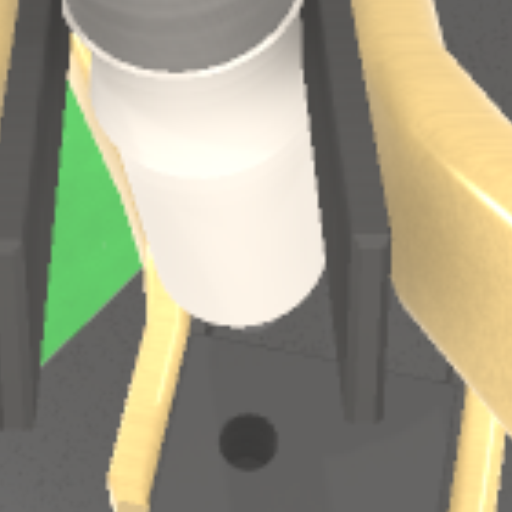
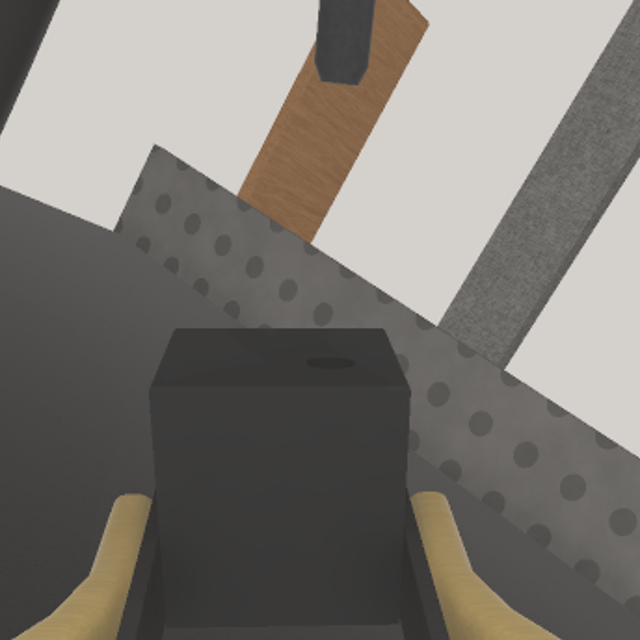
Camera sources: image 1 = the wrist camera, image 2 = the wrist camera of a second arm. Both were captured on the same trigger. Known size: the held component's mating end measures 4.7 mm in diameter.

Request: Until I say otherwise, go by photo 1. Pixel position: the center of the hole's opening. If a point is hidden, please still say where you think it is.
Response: [248, 441]
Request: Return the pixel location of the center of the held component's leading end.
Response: [253, 308]
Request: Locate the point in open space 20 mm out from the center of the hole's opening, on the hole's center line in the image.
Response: [252, 357]
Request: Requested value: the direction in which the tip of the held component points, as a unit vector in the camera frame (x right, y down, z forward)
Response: [0.08, 0.52, 0.85]
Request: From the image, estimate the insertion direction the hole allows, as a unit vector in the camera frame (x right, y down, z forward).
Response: [-0.02, 0.52, 0.85]
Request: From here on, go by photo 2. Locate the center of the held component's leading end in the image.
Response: [339, 83]
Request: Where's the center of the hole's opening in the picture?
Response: [330, 362]
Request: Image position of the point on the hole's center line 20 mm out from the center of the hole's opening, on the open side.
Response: [332, 146]
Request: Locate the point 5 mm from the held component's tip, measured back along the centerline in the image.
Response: [345, 18]
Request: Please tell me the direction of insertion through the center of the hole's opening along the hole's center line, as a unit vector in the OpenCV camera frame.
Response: [-0.01, 0.90, 0.44]
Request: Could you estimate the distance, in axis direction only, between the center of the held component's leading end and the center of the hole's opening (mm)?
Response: 25.2
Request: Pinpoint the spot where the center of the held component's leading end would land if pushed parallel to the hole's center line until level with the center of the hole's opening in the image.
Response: [335, 366]
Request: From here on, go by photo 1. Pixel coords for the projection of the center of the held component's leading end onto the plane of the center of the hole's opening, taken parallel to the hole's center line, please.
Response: [247, 420]
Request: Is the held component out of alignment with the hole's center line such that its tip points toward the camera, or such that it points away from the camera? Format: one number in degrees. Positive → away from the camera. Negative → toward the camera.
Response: 1
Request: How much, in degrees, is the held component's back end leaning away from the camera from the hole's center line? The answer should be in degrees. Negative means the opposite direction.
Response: -1
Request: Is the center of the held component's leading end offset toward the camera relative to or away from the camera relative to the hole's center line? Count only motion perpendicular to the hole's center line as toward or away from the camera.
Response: Away
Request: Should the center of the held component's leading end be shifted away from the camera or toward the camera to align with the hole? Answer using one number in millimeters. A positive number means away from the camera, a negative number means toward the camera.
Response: -1.9
